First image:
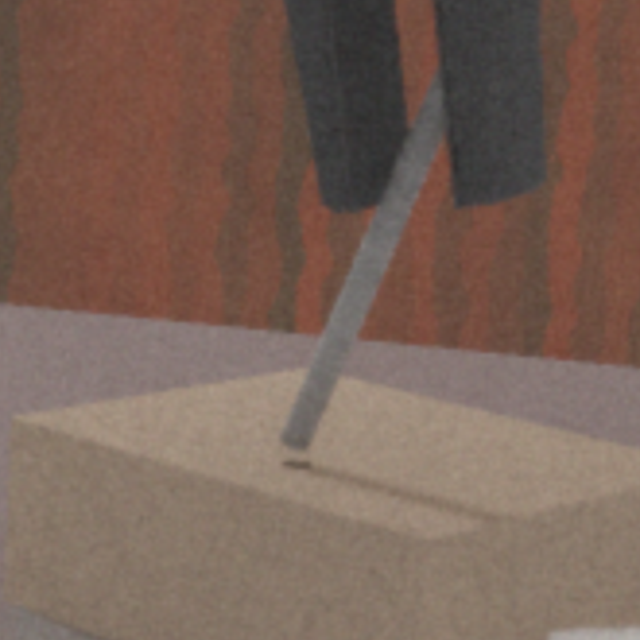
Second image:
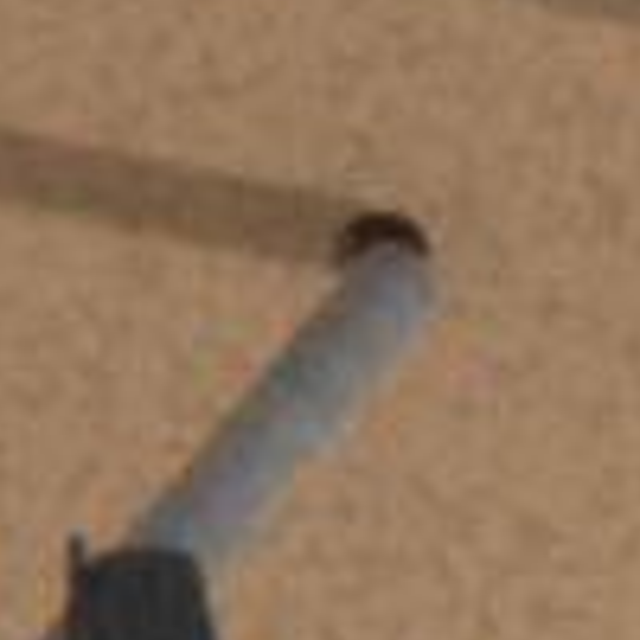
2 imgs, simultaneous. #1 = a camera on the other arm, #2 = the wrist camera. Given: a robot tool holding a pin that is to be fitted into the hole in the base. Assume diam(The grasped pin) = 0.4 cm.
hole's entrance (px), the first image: [297, 464]
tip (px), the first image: [293, 444]
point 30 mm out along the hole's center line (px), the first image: [311, 234]
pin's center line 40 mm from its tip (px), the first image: [412, 166]
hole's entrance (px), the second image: [380, 251]
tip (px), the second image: [395, 281]
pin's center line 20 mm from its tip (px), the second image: [202, 517]
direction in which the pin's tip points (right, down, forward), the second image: [0.49, -0.57, 0.66]
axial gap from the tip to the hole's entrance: 2.6 mm
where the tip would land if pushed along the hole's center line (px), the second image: [398, 252]
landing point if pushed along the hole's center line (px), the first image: [292, 463]
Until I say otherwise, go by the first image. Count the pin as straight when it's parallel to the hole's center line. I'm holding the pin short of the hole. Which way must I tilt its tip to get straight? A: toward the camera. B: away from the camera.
A
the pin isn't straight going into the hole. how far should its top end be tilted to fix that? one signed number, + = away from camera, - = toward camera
+9.0°
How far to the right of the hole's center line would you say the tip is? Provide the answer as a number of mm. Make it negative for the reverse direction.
-0.7
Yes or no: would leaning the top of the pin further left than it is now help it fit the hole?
yes
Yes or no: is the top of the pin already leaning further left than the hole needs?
no
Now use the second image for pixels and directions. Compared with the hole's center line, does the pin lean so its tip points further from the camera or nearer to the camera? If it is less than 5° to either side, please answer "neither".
neither
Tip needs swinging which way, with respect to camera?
Away from the camera.
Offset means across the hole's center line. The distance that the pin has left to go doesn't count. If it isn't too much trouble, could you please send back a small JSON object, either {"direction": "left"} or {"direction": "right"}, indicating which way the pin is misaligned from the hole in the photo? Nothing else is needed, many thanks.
{"direction": "right"}
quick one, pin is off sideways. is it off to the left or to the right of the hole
to the right
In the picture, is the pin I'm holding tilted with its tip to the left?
No
